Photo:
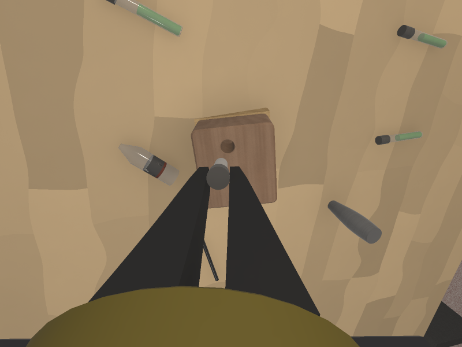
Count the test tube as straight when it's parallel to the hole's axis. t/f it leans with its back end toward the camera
true

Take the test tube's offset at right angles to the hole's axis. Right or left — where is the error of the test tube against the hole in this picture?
Left

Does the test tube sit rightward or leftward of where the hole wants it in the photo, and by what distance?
Leftward, 4 mm

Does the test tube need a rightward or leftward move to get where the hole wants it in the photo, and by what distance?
Rightward, 4 mm
